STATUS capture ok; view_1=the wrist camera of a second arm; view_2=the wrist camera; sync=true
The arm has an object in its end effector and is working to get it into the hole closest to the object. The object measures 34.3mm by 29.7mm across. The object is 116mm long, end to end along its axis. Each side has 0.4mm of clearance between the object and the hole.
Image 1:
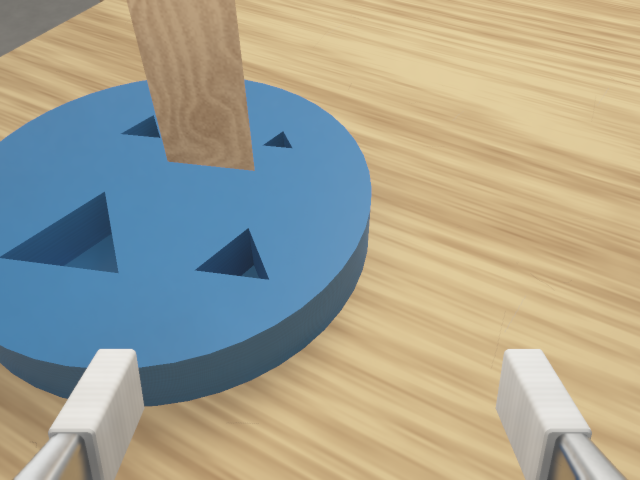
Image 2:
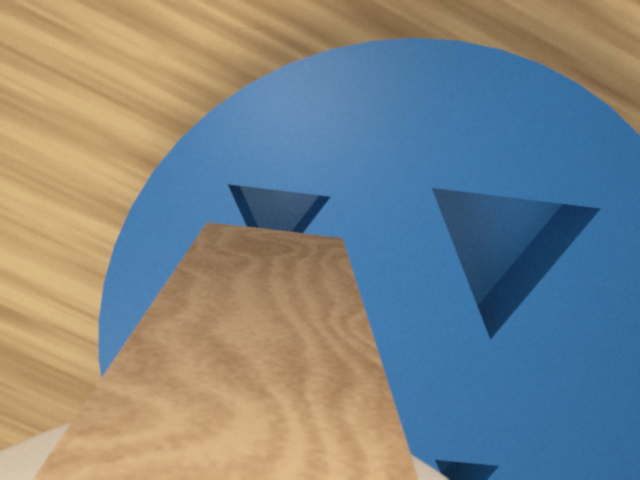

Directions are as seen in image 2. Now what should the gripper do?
It's lined up and straight, so slide it straight in.
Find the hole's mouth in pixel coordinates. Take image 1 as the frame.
(237, 258)
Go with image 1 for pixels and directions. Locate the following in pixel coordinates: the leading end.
(218, 150)
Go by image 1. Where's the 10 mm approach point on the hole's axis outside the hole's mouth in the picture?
(234, 244)
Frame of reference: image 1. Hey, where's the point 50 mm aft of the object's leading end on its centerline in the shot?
(197, 28)
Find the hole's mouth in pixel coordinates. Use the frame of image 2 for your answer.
(276, 219)
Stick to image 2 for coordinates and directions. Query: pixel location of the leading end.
(270, 267)
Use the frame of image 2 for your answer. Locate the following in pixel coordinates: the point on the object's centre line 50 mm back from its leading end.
(260, 337)
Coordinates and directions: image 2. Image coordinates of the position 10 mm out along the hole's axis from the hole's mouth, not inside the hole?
(275, 225)
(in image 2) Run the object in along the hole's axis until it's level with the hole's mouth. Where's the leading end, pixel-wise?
(276, 219)
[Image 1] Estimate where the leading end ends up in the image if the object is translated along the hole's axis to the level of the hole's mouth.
(237, 258)
